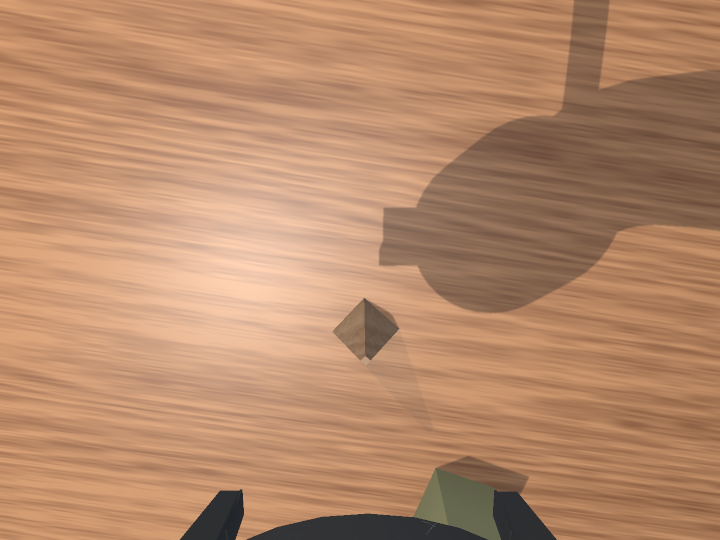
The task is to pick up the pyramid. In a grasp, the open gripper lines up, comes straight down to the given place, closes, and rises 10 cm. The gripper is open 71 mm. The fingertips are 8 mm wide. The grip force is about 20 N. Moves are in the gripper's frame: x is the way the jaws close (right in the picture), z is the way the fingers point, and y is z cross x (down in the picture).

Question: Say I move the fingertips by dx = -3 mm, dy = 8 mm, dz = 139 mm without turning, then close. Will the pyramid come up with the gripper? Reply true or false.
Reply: true
